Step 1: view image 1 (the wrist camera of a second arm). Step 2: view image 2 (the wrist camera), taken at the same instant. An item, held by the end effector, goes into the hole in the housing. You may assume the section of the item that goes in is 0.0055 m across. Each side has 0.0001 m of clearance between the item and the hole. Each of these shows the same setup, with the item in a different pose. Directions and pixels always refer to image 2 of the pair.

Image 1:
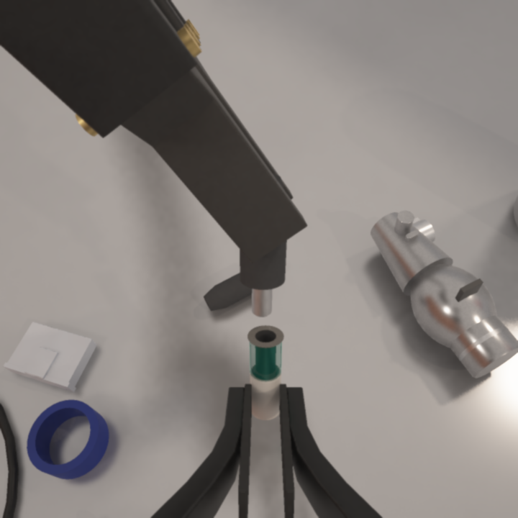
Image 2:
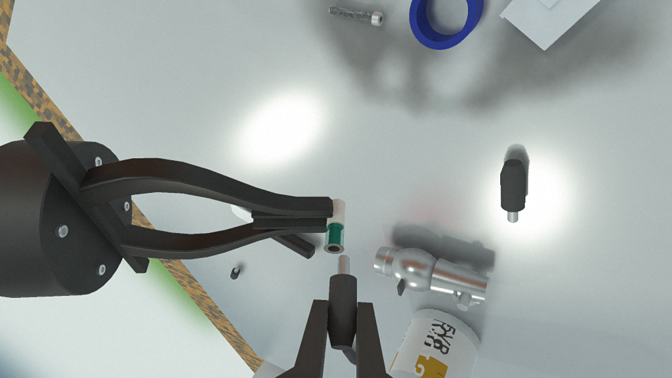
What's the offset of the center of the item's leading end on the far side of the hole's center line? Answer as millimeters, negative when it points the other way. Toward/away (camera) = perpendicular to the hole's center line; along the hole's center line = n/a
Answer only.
-0.6
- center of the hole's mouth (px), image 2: (333, 248)
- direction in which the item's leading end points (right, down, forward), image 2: [0.04, -0.78, 0.62]

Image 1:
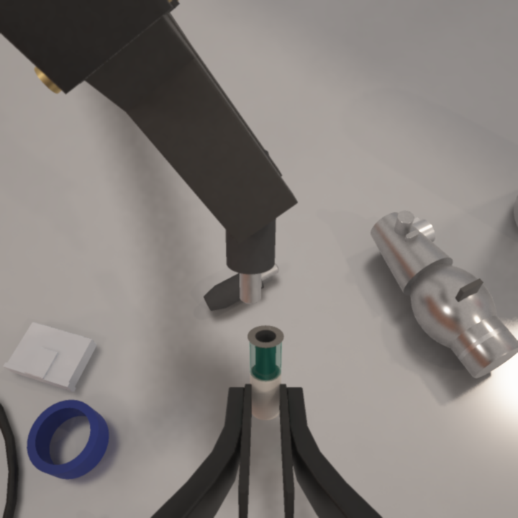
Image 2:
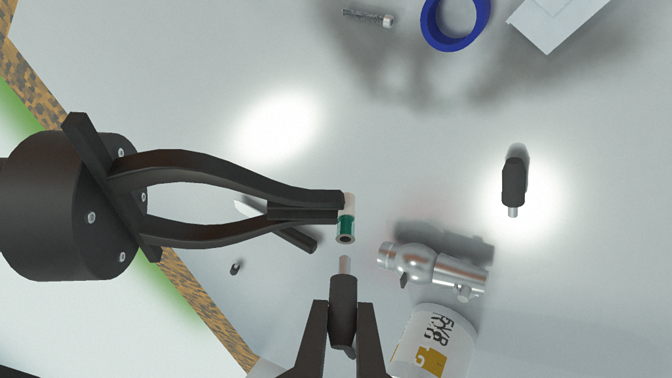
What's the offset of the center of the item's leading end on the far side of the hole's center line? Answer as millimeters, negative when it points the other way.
-4.0
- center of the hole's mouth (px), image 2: (345, 239)
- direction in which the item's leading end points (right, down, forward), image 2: [0.06, -0.77, 0.63]

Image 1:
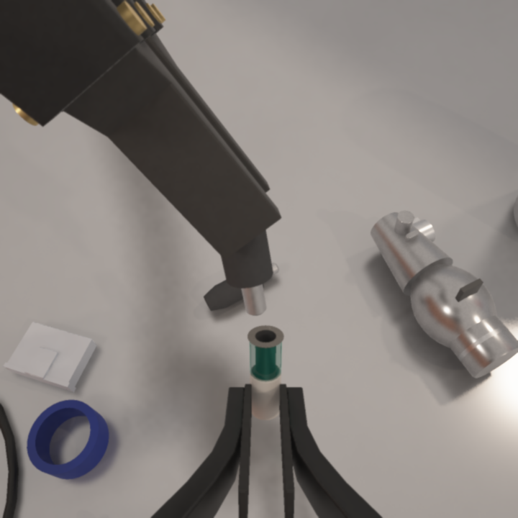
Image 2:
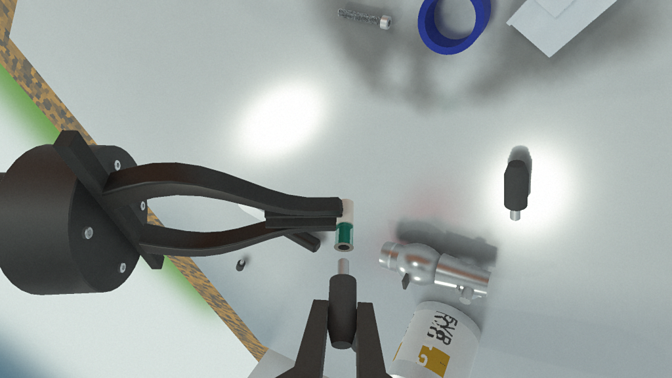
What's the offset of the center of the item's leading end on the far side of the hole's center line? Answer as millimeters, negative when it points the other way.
-2.3
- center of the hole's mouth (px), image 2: (343, 247)
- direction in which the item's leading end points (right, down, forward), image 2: [0.04, -0.68, 0.73]

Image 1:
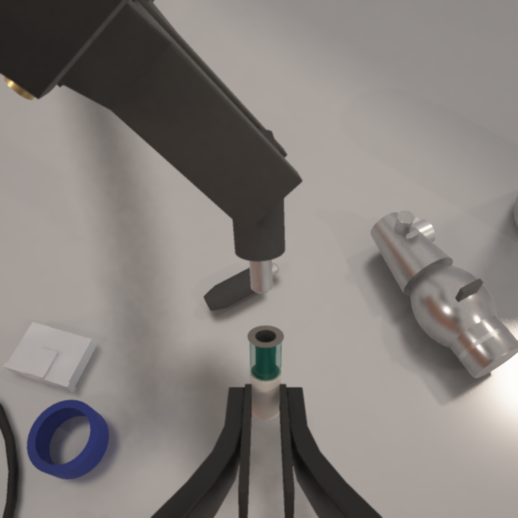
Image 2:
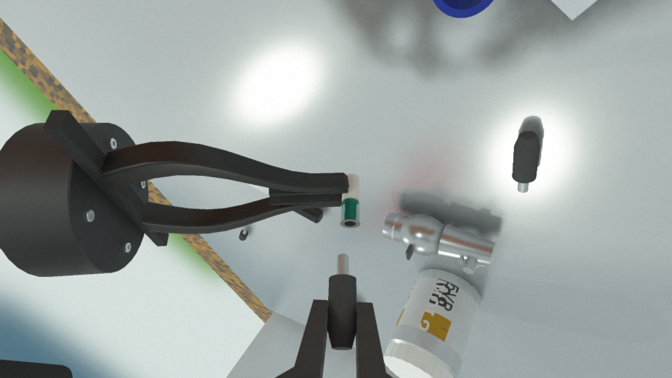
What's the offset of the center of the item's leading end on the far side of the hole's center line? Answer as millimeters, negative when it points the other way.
-1.4
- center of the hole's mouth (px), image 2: (350, 223)
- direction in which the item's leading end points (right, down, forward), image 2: [0.02, -0.83, 0.56]
